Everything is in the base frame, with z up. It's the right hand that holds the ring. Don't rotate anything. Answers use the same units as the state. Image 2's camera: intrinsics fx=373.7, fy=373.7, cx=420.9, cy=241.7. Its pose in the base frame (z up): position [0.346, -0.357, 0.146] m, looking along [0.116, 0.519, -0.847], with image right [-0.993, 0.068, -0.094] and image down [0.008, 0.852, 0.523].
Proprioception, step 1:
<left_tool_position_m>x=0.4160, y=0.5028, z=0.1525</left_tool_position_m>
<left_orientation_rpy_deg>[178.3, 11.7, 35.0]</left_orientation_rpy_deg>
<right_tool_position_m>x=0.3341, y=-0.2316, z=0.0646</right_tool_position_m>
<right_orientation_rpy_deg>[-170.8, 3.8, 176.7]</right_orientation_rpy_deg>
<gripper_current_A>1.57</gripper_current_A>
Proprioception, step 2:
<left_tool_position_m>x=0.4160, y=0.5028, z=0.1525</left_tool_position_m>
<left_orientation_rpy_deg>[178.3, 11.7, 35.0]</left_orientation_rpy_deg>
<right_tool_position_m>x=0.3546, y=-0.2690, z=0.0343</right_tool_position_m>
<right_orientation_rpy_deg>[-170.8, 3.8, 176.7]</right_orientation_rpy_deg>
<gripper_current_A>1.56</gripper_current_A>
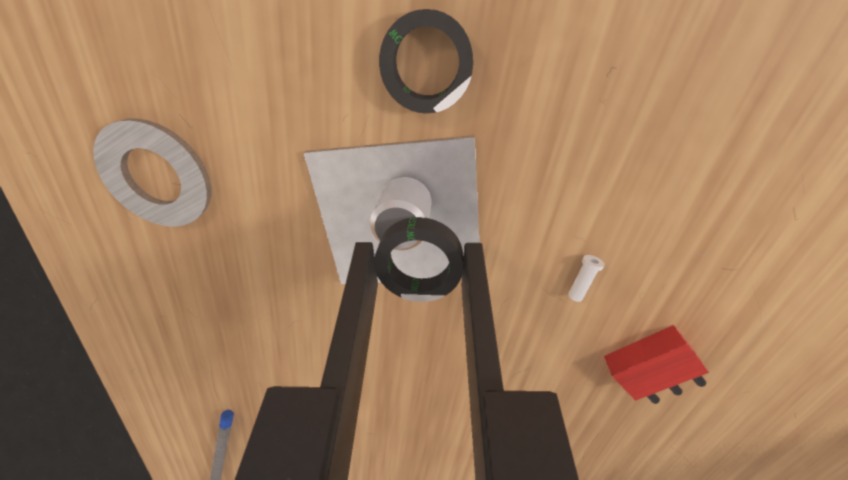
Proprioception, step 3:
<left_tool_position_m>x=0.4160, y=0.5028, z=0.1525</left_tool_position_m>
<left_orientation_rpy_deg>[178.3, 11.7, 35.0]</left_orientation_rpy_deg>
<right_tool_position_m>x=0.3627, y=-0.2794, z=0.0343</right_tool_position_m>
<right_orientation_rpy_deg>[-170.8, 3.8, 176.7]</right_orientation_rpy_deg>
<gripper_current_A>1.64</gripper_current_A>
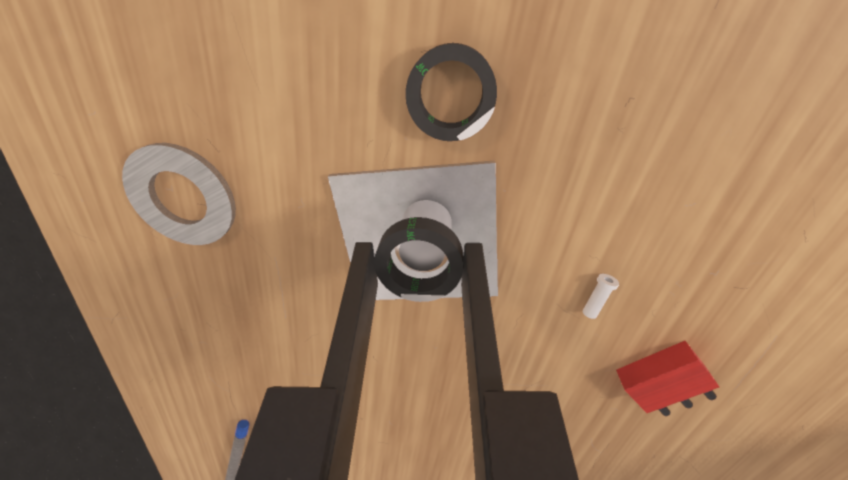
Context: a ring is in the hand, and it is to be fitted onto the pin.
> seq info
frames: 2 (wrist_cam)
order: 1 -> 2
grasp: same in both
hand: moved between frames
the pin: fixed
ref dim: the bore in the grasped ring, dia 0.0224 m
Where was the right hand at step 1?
x=0.3341, y=-0.2316, z=0.0646

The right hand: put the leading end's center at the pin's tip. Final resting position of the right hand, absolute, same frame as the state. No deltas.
x=0.3623, y=-0.2794, z=0.0331

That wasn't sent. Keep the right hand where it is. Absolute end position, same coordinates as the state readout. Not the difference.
x=0.3627, y=-0.2794, z=0.0343
